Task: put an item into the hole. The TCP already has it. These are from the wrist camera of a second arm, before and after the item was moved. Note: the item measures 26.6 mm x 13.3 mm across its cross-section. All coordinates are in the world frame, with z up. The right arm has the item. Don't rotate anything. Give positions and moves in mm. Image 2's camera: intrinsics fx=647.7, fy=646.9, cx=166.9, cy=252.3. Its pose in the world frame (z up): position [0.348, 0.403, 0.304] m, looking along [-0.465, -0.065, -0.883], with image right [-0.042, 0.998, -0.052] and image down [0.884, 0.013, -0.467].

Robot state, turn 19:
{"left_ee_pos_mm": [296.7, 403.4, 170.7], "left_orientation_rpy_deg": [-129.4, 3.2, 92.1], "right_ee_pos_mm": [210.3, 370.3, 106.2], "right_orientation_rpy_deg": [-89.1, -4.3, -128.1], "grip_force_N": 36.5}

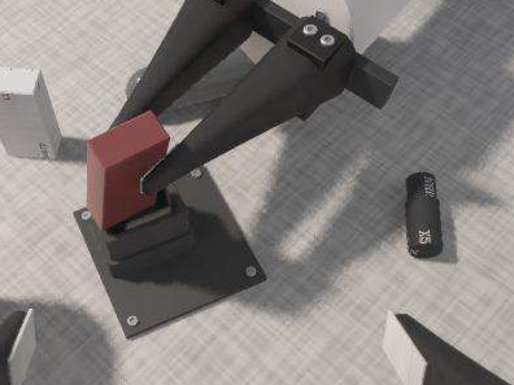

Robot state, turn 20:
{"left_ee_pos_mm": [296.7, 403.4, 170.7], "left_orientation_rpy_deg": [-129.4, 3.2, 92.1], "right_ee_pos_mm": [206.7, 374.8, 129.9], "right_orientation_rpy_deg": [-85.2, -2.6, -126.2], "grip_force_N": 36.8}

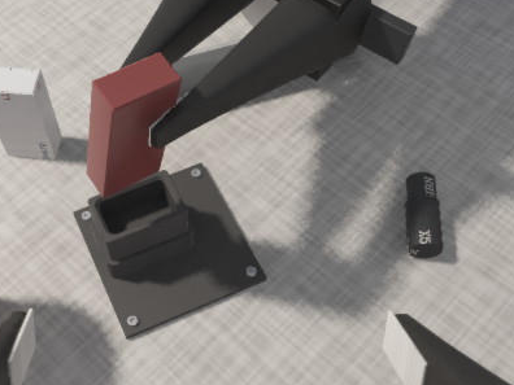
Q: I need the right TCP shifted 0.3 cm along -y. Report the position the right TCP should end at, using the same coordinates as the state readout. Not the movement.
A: [206.7, 371.8, 129.9]

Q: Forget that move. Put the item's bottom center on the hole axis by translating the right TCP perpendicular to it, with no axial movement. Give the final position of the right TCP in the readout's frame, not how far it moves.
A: [205.4, 377.7, 129.9]

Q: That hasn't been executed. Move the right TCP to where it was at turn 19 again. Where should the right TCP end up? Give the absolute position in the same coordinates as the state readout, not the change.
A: [210.3, 370.3, 106.2]
